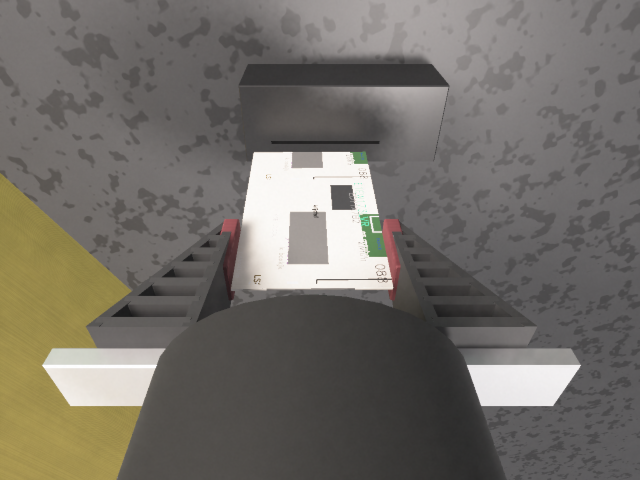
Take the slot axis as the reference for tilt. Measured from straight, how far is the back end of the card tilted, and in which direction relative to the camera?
5°, away from the camera
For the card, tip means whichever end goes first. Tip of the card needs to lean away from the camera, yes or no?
Yes
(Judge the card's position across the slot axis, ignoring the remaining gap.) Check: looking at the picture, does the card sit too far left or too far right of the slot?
Too far left
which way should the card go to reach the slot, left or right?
right
